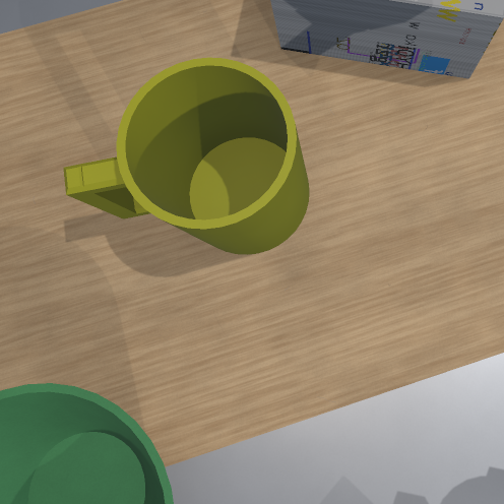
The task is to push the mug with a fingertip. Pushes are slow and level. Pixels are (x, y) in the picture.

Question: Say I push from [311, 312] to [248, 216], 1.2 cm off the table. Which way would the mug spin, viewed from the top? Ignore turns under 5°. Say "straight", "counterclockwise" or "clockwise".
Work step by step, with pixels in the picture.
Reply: In the picture, it goes mostly up.
The center of mass is at [220, 177]. Projected to the push's height, it's at [231, 190].
The push's line passes through the center of mass.
Pushing up, through the center of mass, slides it with almost no turn.
Answer: straight
